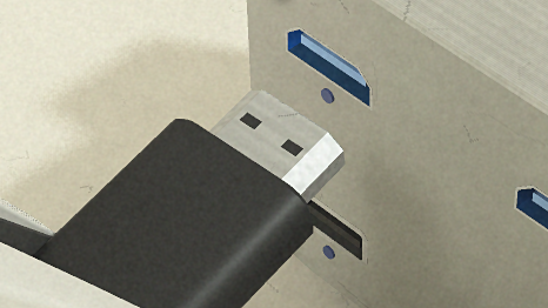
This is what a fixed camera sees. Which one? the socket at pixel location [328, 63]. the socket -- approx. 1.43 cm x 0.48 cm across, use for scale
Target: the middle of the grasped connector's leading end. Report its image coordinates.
(298, 121)
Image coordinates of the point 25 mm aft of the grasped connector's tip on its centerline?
(149, 270)
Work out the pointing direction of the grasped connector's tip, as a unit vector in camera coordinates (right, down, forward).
[0.61, -0.68, 0.40]
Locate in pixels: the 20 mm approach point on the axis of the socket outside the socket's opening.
(205, 143)
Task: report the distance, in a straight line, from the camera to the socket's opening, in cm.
23.5 cm
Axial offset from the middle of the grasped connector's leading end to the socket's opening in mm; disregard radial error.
13.4 mm
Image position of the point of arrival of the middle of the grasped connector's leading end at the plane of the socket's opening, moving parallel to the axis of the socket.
(380, 66)
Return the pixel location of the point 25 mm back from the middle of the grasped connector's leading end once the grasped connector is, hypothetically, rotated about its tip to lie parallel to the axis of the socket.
(129, 233)
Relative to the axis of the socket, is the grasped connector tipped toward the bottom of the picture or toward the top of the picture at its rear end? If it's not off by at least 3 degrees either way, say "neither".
down
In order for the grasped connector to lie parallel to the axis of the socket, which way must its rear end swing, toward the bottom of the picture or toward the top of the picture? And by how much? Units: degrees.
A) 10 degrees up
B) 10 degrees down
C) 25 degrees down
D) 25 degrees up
A
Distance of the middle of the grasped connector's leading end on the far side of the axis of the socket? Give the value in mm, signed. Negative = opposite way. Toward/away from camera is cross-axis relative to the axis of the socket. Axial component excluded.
-9.5
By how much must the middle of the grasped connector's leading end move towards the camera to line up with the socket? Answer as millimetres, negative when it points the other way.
-9.5
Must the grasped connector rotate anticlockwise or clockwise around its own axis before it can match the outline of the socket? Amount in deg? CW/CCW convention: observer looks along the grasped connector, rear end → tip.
anticlockwise, 4 degrees
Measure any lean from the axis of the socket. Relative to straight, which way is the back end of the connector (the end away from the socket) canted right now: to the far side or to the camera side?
Far side
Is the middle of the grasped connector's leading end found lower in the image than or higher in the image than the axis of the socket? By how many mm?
lower, 3.7 mm
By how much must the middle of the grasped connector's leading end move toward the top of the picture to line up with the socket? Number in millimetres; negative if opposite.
3.7
